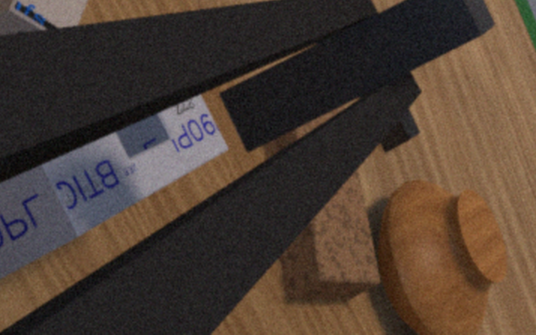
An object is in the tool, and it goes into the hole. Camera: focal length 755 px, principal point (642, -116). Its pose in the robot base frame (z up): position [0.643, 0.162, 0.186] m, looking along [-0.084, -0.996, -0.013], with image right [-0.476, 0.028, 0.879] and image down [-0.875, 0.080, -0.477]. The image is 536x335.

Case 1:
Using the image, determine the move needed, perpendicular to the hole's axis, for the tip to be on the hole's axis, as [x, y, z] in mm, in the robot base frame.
[9.7, -13.8, 0.0]

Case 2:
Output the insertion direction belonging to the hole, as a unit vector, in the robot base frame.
[0.00, 0.00, -1.00]

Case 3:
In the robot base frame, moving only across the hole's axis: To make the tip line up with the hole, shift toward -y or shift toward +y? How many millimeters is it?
14 mm -y

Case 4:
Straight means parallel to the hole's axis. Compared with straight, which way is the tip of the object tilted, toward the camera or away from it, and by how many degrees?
Toward the camera, 2°

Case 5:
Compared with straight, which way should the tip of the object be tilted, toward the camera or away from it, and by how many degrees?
Away from the camera, 2°

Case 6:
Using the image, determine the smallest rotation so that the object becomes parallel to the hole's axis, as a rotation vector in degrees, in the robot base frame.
[-2, 2, 0]

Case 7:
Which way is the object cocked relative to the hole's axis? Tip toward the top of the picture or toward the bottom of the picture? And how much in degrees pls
2 degrees up

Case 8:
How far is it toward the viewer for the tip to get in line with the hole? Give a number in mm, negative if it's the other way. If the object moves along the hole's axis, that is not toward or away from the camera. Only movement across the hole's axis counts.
-13

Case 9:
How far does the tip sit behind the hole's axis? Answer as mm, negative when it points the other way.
-13

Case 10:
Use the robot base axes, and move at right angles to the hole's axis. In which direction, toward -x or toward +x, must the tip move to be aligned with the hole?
+x

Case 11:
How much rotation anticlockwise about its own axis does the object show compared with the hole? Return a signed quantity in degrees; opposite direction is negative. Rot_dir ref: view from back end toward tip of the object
0

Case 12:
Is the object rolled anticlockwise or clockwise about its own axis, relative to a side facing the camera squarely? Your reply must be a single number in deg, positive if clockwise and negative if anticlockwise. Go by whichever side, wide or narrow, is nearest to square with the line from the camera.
-1

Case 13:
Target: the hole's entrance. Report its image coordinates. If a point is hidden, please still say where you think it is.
(138, 119)

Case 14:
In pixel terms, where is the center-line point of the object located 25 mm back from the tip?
(355, 61)

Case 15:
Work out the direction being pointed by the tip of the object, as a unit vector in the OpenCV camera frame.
[-0.89, 0.45, -0.02]

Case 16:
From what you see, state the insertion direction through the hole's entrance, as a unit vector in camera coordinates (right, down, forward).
[-0.88, 0.48, 0.01]

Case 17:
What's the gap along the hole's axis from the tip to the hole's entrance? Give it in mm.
31 mm

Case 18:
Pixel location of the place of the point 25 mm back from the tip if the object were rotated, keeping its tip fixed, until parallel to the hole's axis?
(352, 58)

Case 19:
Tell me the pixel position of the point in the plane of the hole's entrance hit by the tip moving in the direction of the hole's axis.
(120, 184)
